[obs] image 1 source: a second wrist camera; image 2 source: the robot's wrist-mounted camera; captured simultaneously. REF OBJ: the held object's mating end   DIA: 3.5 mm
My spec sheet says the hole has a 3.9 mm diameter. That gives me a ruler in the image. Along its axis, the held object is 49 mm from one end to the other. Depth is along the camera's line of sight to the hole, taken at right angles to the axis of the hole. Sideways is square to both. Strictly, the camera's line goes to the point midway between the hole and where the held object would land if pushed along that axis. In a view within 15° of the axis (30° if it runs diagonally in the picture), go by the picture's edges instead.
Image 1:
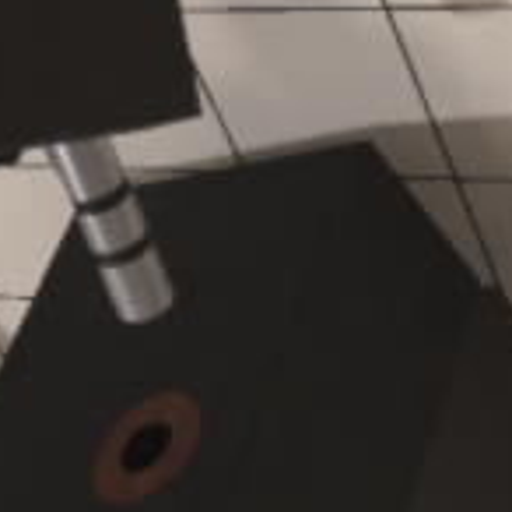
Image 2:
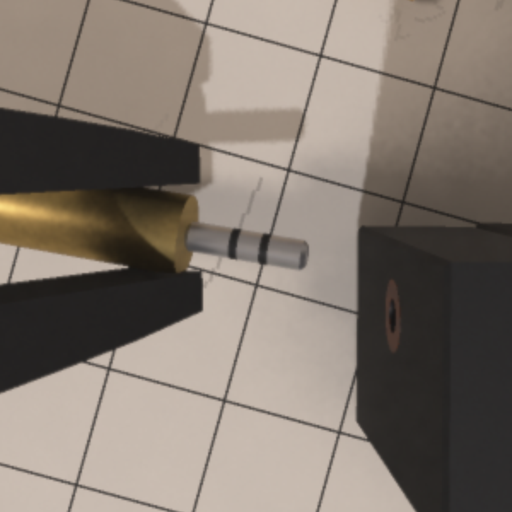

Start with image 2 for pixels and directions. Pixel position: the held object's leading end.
[307, 256]
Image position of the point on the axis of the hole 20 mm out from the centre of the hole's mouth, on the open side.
[210, 314]
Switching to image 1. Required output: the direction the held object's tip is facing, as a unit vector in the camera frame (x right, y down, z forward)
[0.35, 0.89, 0.29]
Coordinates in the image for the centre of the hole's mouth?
[146, 447]
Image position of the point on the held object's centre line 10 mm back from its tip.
[89, 164]
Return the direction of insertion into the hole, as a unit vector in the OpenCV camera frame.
[0.57, 0.72, 0.41]
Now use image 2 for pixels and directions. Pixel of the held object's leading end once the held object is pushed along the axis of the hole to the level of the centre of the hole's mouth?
[389, 257]
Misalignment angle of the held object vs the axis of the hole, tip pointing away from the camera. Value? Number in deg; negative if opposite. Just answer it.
-14
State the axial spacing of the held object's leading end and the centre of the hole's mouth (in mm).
9 mm
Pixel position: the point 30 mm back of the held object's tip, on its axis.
[58, 213]
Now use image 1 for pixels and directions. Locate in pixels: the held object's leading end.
[149, 310]
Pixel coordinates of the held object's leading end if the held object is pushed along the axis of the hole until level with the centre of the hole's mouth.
[235, 408]
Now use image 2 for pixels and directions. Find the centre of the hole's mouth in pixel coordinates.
[392, 315]
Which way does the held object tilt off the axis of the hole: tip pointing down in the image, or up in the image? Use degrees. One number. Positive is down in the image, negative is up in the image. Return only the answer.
9
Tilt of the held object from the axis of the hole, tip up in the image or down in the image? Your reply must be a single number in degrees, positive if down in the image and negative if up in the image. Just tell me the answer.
9
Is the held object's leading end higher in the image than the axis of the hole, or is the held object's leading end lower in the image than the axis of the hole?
higher
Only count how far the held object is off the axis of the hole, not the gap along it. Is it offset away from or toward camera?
Away
